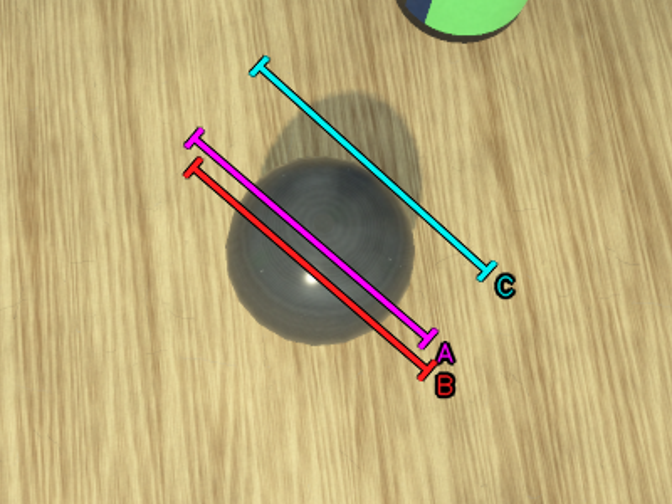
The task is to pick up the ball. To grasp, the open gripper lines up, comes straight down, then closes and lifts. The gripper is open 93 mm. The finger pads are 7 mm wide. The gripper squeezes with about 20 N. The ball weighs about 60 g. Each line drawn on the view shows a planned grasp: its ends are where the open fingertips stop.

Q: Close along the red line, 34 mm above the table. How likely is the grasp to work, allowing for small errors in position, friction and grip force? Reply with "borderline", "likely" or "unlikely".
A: likely
